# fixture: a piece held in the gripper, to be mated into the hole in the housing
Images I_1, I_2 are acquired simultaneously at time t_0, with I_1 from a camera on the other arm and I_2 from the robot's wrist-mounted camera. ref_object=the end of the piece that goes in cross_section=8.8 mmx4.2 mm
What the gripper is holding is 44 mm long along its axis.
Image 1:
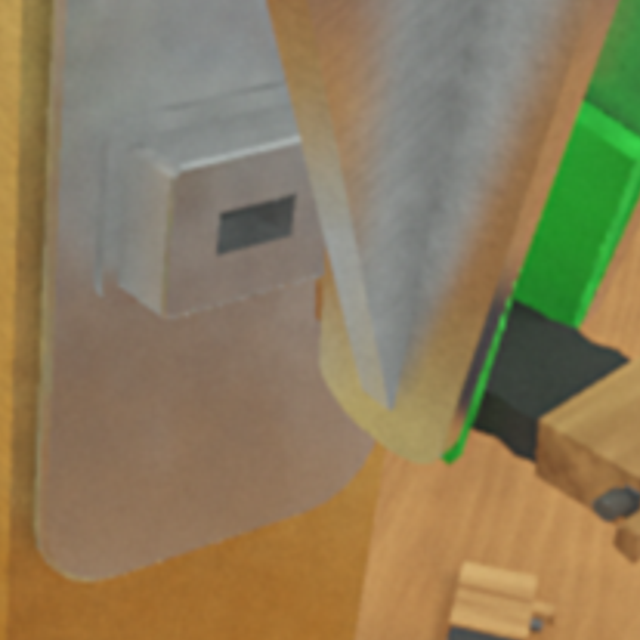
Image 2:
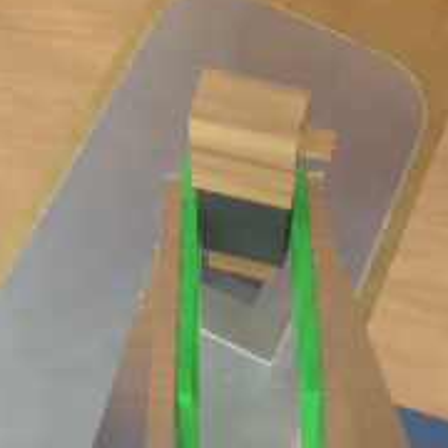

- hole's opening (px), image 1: (256, 224)
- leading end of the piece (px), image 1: (349, 278)
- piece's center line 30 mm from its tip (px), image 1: (623, 435)
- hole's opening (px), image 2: (229, 277)
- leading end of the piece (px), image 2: (244, 259)
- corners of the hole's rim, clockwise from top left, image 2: (208, 248), (266, 277), (252, 308), (193, 278)
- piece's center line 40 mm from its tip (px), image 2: (249, 120)
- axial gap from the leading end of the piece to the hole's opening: 15.7 mm
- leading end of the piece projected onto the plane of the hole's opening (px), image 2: (235, 292)
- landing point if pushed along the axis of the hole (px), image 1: (244, 214)
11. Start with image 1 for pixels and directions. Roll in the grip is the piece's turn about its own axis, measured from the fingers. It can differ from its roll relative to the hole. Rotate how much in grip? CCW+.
+15.0°
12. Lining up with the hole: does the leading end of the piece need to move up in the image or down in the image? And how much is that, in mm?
down, 0.2 mm
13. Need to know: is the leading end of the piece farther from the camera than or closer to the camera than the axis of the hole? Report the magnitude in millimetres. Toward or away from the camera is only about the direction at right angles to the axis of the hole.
closer, 2.2 mm
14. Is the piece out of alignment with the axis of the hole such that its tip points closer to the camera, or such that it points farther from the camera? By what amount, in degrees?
closer, 5.6°
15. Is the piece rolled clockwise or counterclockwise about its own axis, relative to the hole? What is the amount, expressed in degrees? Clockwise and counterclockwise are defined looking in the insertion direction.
counterclockwise, 11.2°
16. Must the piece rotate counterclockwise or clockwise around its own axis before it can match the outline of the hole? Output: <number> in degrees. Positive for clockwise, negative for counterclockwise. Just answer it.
11.2
